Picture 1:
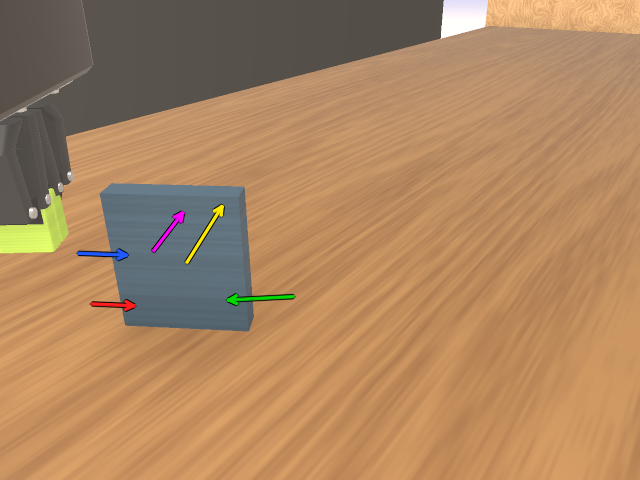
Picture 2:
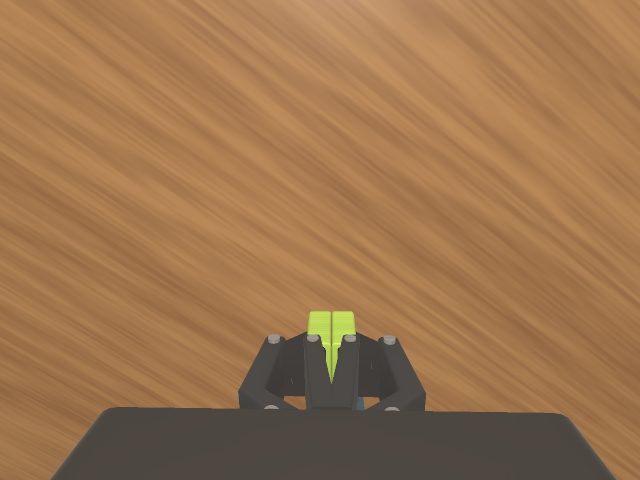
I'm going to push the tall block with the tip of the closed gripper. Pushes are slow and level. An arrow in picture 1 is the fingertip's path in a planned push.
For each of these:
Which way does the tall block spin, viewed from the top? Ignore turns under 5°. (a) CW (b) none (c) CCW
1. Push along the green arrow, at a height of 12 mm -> b
